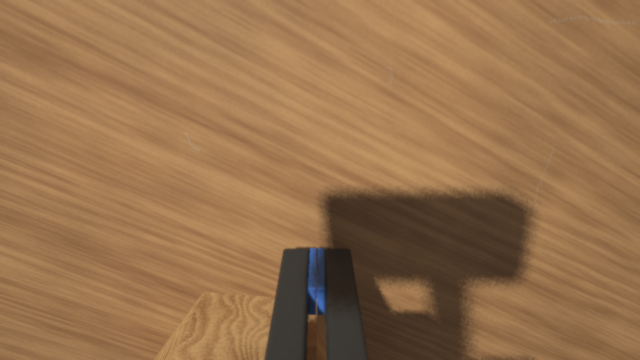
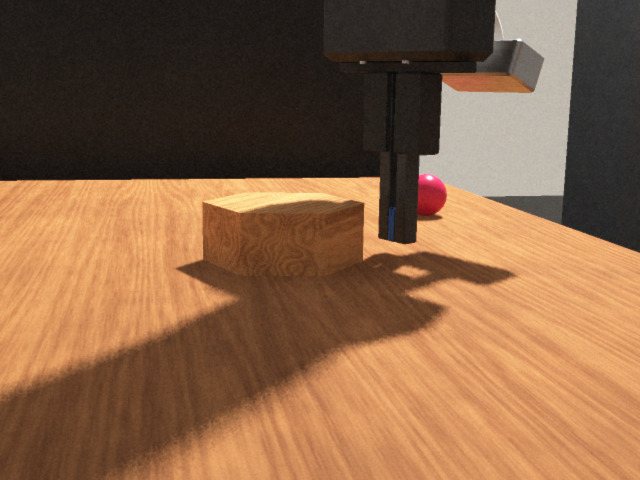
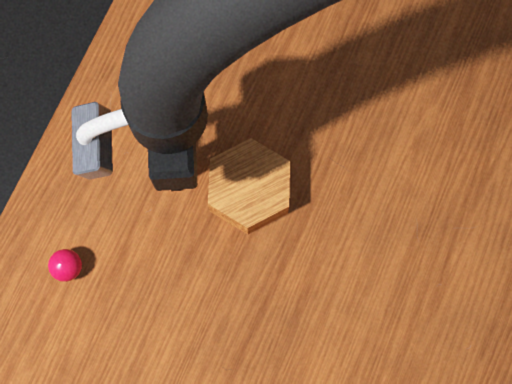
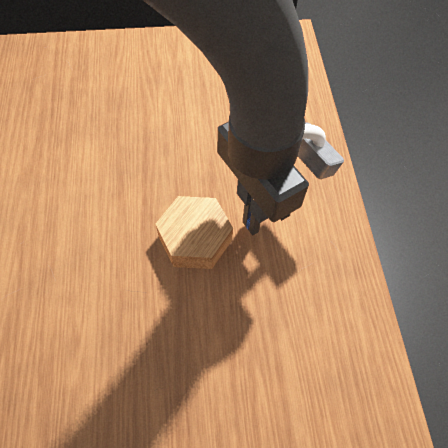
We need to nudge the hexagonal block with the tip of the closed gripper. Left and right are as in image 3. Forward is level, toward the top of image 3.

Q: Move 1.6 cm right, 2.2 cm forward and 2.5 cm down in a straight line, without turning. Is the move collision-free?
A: No.
